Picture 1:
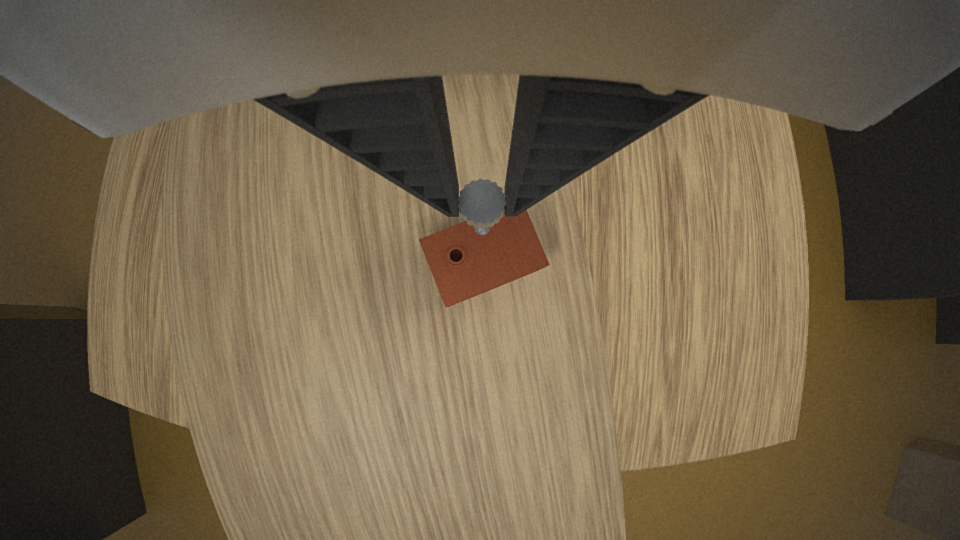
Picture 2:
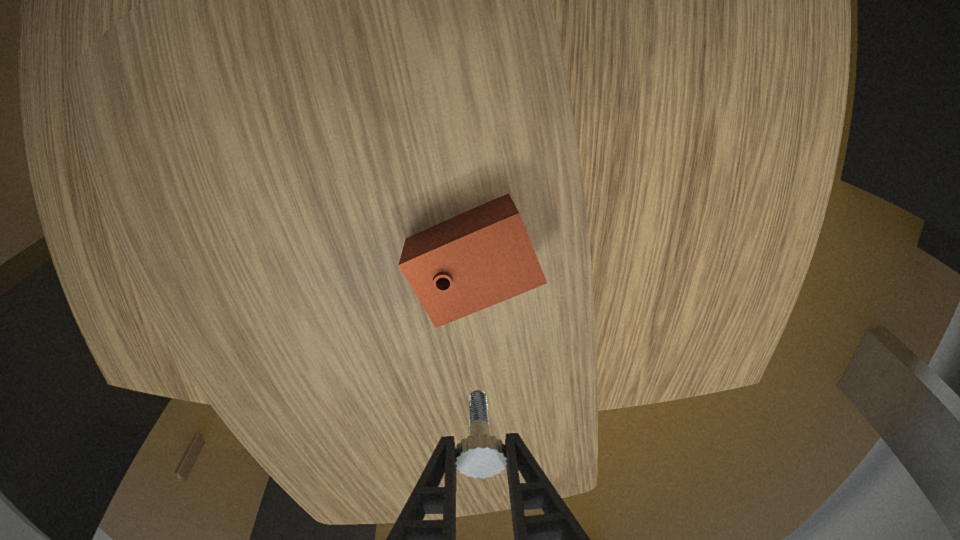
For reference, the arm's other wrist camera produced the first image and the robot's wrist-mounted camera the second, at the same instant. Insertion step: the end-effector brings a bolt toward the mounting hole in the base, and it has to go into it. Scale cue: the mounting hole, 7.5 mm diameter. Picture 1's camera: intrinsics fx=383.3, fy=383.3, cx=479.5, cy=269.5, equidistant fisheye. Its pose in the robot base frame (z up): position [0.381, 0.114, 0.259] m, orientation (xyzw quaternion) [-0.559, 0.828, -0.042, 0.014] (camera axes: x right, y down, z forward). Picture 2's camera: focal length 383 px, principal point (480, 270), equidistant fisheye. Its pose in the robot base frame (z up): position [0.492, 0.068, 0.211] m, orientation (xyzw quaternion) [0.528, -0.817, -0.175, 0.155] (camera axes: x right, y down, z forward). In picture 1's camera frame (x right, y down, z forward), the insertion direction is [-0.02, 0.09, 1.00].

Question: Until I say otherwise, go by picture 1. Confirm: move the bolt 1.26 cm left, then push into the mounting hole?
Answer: Not yet. Tilt the bolt's rear end 4° down in the image, pivoting on its tip. Then make that move, and push it straight in.
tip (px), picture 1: (482, 227)
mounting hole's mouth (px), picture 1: (456, 255)
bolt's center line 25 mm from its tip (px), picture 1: (482, 205)
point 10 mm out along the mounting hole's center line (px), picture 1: (455, 253)
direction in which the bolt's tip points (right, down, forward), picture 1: [0.01, 0.16, 0.99]
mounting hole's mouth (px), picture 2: (442, 283)
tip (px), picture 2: (477, 396)
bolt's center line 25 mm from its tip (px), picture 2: (480, 452)
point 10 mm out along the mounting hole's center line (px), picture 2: (442, 293)
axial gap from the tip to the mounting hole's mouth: 8.03 cm
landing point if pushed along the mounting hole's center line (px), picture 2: (467, 281)
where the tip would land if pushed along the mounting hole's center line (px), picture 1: (478, 254)
